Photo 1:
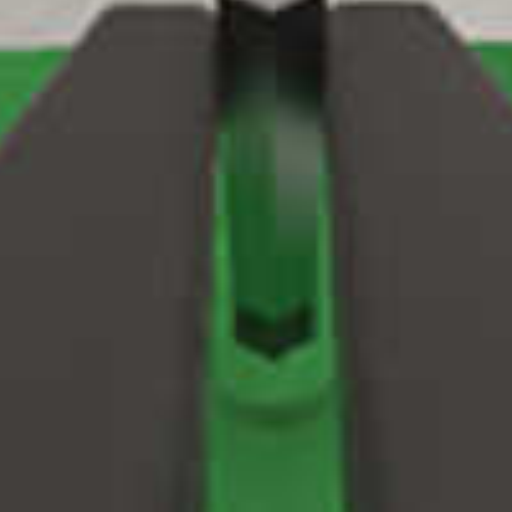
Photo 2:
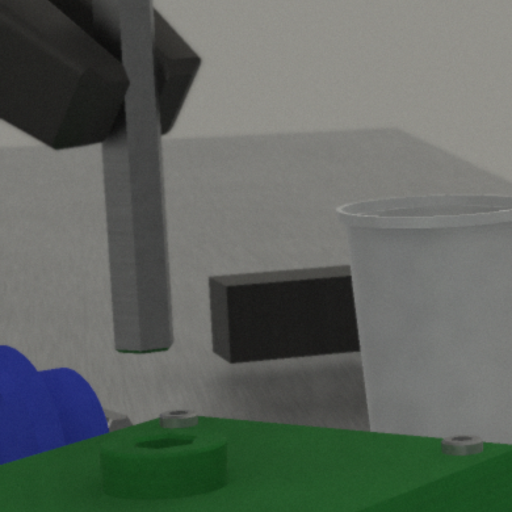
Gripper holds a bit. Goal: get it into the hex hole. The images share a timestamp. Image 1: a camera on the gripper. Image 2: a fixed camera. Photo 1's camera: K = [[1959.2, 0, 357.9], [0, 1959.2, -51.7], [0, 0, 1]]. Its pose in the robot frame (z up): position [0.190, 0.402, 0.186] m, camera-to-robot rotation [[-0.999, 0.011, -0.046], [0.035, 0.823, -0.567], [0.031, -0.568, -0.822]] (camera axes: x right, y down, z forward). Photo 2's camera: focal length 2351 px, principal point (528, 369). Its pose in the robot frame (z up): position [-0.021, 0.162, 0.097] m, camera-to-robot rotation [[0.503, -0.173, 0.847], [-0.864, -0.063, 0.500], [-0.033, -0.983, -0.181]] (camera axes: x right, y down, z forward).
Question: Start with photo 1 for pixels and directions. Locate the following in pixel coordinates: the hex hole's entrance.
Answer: (273, 315)
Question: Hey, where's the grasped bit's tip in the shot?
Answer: (272, 277)
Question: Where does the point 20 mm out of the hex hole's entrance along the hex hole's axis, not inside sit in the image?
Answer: (272, 199)
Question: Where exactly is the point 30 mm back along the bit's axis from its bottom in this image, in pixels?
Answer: (270, 71)
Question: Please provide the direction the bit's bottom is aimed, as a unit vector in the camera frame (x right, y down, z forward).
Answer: [-0.03, 0.57, 0.82]
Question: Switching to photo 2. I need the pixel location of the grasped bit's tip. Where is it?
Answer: (144, 349)
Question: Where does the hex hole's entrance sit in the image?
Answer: (162, 441)
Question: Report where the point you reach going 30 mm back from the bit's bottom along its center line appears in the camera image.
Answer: (128, 91)
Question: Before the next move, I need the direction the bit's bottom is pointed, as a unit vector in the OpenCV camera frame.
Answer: [0.03, 0.98, 0.18]
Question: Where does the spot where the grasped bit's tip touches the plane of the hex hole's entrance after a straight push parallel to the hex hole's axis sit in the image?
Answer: (150, 439)
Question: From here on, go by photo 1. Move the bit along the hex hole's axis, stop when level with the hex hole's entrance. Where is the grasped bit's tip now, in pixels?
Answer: (273, 336)
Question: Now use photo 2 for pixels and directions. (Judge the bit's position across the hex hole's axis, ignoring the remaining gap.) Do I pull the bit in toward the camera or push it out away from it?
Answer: Pull it in toward the camera, 1.2 mm.
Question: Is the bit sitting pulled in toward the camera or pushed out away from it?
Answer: Pushed out away from the camera, 1.2 mm.
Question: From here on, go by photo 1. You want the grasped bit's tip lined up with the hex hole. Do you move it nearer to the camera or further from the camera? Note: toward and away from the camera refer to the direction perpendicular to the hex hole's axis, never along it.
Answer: further
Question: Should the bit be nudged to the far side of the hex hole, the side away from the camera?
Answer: Yes
